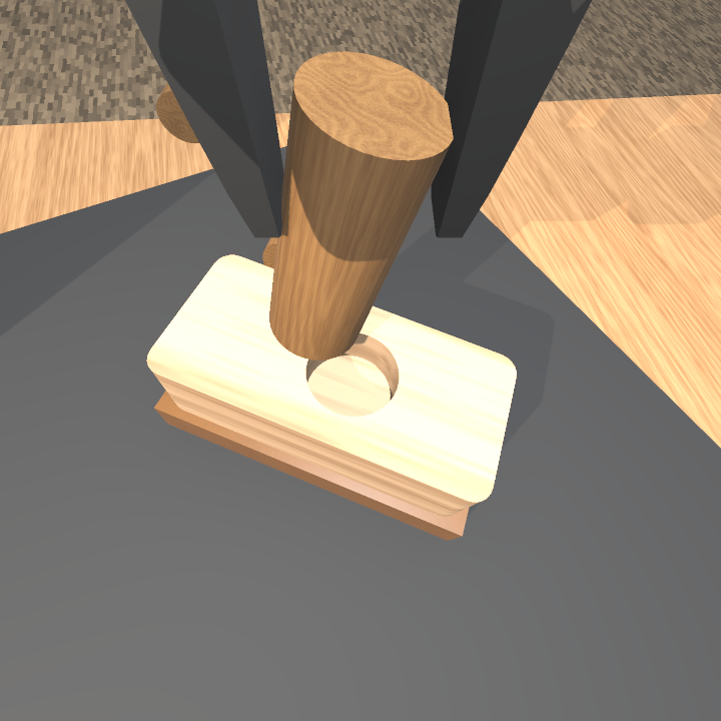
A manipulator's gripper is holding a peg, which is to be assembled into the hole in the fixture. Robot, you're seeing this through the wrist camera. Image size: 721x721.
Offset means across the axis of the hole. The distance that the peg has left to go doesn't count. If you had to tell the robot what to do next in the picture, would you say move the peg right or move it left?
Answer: I'd say move it right.

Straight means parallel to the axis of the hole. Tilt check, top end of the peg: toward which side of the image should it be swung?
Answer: Left

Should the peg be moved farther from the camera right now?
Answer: No
